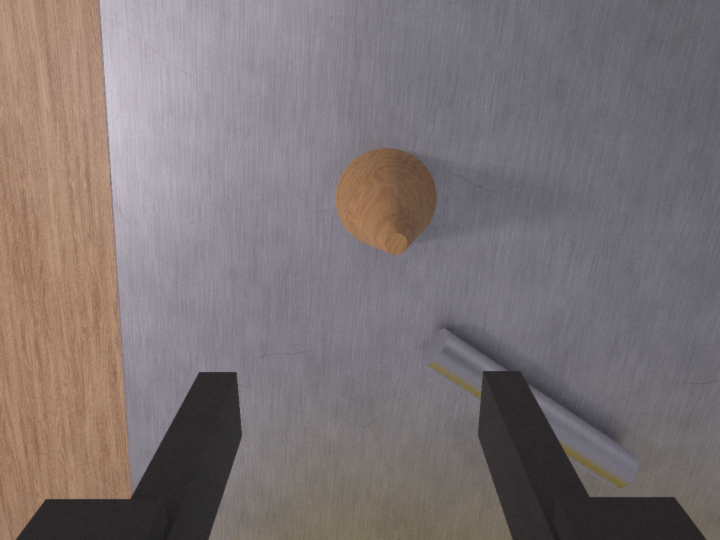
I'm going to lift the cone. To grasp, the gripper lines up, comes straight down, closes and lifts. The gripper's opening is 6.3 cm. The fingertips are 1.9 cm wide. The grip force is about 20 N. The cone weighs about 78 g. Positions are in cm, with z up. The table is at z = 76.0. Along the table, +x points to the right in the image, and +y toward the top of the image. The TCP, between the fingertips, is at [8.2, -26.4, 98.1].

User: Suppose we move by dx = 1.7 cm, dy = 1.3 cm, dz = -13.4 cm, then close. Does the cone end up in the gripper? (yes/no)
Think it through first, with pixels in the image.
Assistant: Open fingertips: [329, 226] and [459, 226]
Their height above the table: 8.7 cm
Way in: clear.
The fingers overlap it by 1.3 cm from their tips.
Width at the pads: 1.6 cm
Once gripped, the pads press on it about 15° from head-on.
Weight: about 78 g
Center of mass: [388, 209], 0.2 cm horizontally from the middle of where it's gripped
The pads can hold that.
Answer: yes
